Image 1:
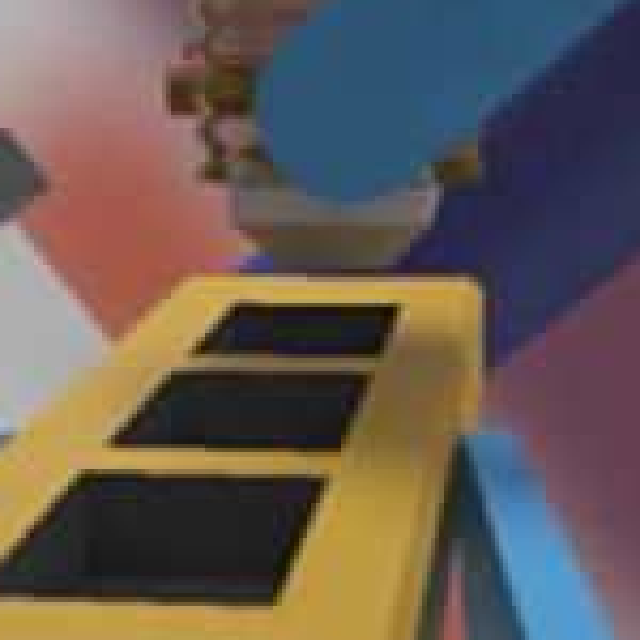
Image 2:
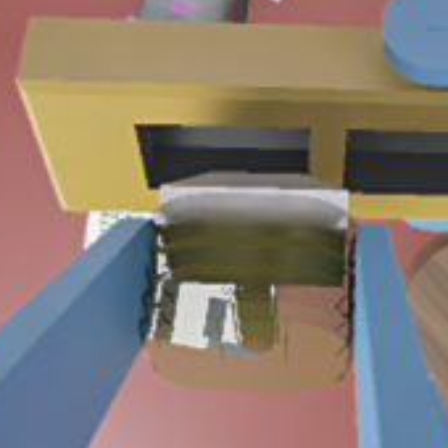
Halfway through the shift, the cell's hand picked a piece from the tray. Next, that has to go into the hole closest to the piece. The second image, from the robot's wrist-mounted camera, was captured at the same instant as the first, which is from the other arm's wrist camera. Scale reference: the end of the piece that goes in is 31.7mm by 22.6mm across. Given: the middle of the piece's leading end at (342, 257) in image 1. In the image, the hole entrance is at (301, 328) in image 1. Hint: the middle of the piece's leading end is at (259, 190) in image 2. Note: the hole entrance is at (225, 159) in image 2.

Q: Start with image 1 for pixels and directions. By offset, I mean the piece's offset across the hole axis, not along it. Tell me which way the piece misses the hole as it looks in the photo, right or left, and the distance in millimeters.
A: Right, 5.2 millimeters

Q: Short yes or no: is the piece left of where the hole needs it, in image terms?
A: No

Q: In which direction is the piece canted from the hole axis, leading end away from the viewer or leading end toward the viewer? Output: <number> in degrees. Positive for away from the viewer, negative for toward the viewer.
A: -0.8

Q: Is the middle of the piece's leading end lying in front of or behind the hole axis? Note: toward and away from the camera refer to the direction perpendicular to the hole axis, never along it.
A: in front

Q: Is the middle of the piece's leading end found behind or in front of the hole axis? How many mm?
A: in front, 7.8 mm

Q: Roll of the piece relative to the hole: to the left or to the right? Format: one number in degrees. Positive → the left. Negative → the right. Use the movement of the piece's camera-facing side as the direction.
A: -1.3

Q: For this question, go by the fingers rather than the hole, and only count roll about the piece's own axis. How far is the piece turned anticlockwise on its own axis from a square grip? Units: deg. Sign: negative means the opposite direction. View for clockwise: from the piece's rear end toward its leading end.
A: 0.0
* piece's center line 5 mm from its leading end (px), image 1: (342, 216)
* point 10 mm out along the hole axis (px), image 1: (300, 250)
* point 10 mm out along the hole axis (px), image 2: (222, 204)
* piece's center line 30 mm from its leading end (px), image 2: (249, 344)
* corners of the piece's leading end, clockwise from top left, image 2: (211, 172), (305, 174), (305, 208), (216, 206)
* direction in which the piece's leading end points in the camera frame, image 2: [0.01, -0.84, 0.54]
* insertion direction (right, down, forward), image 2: [0.00, -0.84, 0.54]
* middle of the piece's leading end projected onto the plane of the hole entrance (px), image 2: (262, 143)
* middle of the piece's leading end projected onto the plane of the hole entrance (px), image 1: (343, 341)
